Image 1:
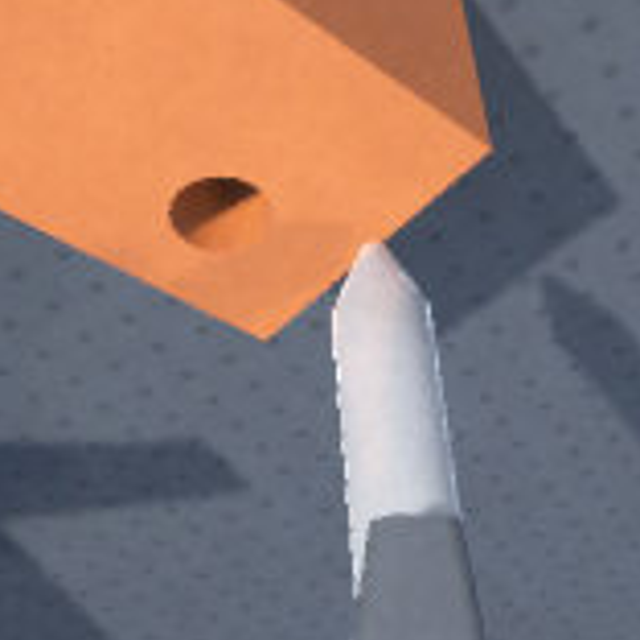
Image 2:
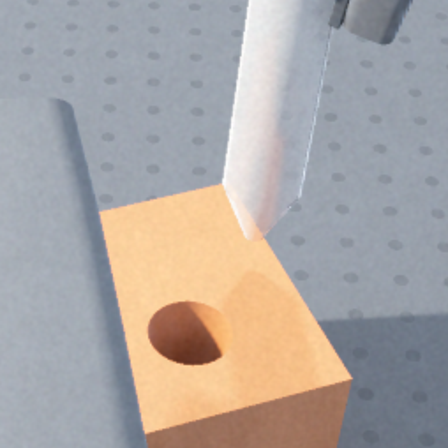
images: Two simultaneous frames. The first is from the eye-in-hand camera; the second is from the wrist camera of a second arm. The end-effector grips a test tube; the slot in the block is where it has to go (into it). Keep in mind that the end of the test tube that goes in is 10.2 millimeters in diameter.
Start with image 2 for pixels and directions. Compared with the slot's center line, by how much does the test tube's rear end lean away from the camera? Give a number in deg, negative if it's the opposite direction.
0

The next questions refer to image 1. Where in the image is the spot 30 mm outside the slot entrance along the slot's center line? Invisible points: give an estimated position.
(223, 442)

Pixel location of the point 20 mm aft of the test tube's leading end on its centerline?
(390, 399)

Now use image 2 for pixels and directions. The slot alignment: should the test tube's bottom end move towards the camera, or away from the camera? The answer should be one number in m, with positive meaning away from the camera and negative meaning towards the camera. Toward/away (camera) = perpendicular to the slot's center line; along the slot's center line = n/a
-0.015

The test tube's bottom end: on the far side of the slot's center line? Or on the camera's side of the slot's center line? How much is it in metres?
0.015 m to the far side

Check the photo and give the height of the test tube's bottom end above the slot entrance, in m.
0.005

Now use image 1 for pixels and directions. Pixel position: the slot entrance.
(221, 215)

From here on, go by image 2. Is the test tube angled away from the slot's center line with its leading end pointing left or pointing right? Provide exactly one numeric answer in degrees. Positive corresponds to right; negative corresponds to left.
-1

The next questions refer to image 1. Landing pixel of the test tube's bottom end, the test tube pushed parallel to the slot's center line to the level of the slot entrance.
(370, 218)

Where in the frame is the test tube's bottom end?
(373, 250)

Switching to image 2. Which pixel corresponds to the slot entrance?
(190, 332)

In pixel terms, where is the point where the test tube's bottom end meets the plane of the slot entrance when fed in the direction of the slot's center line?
(250, 260)

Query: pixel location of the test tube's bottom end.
(254, 234)

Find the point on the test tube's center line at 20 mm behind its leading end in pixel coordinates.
(272, 122)

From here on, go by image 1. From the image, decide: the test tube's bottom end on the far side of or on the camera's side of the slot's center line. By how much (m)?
0.001 m to the far side

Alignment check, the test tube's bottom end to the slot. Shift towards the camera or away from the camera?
towards
